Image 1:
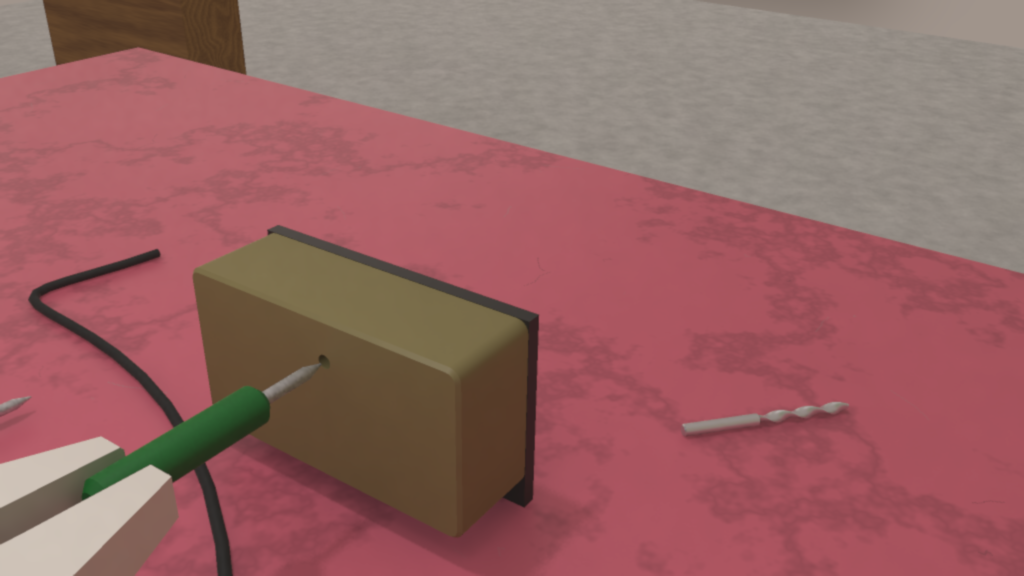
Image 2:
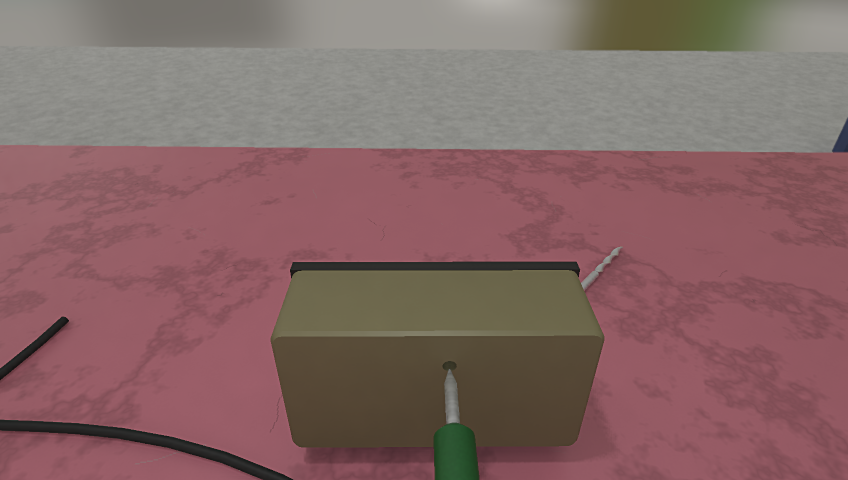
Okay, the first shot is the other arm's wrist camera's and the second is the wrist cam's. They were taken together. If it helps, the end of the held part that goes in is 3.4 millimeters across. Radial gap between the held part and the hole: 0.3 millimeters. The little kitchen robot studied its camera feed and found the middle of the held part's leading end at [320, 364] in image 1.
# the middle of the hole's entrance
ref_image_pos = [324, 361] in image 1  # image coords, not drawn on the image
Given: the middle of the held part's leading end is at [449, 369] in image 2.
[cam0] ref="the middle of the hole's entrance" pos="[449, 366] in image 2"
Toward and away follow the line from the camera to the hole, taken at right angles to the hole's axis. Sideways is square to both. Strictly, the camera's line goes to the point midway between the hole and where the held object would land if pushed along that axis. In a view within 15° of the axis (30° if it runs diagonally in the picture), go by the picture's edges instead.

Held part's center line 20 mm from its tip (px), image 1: [259, 402]
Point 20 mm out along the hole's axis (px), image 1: [263, 399]
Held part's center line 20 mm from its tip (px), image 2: [453, 432]
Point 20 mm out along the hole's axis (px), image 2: [453, 428]
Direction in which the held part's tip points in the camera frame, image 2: [-0.01, -0.54, 0.84]
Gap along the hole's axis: 1.1 mm
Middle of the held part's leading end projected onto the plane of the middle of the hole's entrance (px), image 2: [449, 366]
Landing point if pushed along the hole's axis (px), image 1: [324, 362]
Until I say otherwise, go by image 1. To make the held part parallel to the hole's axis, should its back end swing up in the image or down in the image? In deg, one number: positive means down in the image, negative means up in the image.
0
